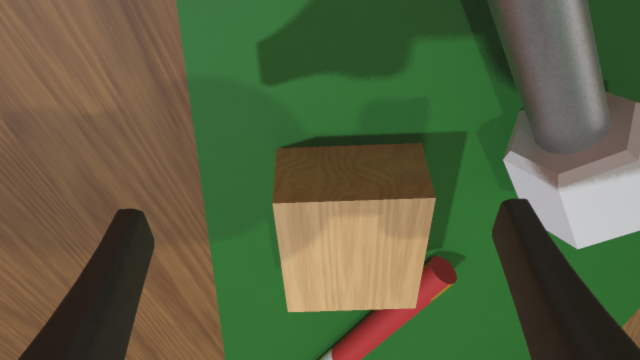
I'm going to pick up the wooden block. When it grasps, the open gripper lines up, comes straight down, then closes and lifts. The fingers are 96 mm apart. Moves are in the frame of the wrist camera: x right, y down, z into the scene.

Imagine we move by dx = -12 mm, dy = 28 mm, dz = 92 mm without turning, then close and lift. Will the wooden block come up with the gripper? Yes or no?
No

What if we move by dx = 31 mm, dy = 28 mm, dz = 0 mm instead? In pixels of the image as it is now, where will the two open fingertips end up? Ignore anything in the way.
[261, 327] and [607, 319]

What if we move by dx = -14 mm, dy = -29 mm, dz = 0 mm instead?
[97, 123] and [443, 114]

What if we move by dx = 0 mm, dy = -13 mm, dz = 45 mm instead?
[191, 181] and [453, 174]

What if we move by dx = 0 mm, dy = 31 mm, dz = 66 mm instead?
[204, 287] and [439, 281]
